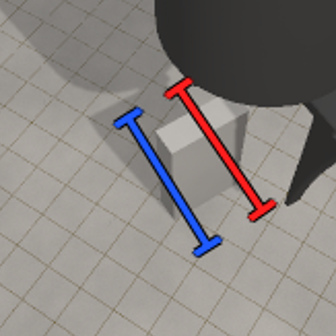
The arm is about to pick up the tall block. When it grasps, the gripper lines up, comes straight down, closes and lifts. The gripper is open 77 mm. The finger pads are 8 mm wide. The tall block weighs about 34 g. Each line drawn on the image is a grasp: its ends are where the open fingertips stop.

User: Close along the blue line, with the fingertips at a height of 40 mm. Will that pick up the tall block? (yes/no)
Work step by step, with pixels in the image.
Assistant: Open fingertips: [128, 117] and [207, 246]
Way in: clear.
The fingers overlap it by 33 mm from their tips.
Width at the pads: 12 mm
Once gripped, the pads press on it head-on.
Weight: about 34 g
Center of mass: [200, 160], 19 mm horizontally from the middle of where it's gripped
The pads can hold that.
Answer: yes
